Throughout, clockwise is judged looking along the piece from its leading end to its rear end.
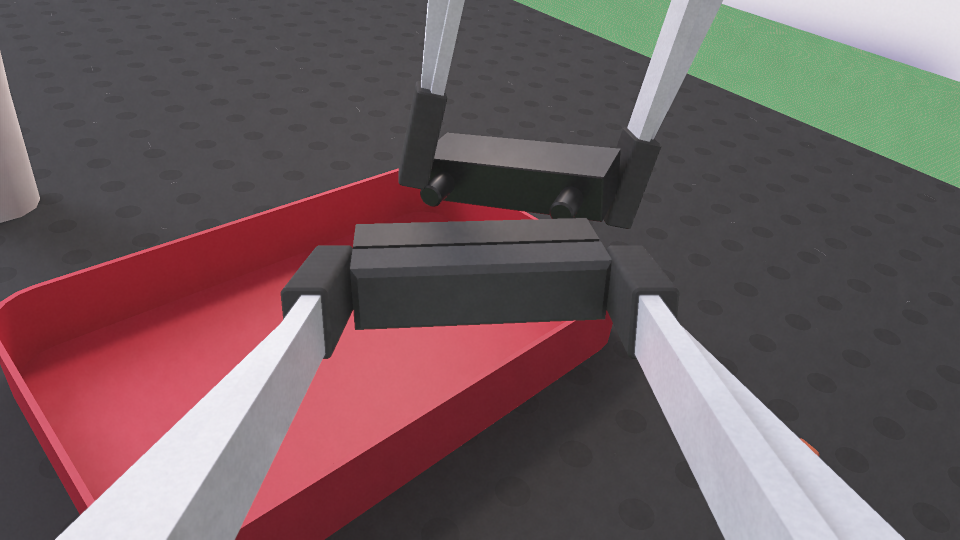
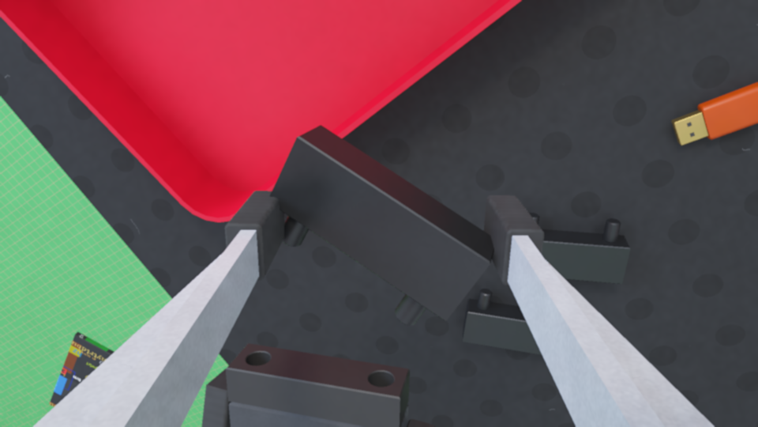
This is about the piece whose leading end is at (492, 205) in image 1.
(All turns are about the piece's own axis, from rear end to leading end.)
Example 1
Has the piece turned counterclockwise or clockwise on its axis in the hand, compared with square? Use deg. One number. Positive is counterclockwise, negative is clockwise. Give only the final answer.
20
